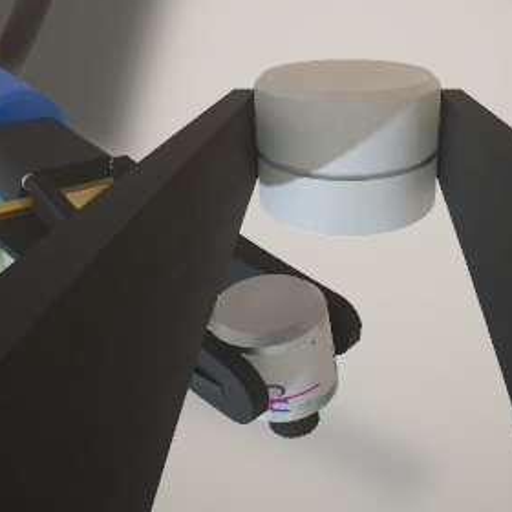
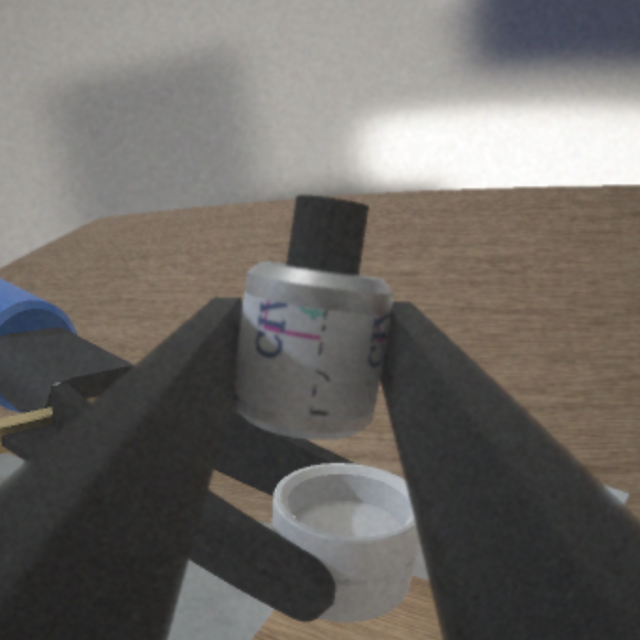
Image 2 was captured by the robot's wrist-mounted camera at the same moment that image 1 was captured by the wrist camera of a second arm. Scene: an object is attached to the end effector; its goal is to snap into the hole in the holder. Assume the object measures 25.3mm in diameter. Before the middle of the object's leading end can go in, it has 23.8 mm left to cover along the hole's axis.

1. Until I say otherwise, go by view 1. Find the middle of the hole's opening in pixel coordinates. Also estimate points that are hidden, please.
(347, 196)
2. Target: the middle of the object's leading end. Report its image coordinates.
(264, 301)
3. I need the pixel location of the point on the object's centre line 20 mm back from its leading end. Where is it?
(280, 369)
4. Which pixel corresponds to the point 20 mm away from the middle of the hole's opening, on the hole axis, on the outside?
(347, 283)
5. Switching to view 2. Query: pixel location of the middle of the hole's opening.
(350, 497)
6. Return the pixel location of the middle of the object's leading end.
(301, 417)
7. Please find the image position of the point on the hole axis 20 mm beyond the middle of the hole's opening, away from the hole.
(359, 414)
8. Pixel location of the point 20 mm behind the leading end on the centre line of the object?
(317, 308)
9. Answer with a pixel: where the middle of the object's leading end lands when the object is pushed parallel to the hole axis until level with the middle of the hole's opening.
(293, 526)
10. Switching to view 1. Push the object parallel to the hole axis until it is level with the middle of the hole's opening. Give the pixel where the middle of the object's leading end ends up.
(256, 199)
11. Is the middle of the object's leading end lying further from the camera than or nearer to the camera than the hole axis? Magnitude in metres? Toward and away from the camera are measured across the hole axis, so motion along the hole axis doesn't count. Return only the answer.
nearer, 0.0005 m
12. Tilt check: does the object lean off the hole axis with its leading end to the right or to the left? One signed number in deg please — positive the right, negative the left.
-6
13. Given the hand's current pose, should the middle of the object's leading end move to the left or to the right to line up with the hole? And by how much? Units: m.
right, 0.0173 m
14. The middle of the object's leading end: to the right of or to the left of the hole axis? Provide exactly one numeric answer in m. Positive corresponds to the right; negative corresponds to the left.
-0.0173
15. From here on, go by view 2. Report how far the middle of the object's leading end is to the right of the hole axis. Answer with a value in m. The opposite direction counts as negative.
-0.0111
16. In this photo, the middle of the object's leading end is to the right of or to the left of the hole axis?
left
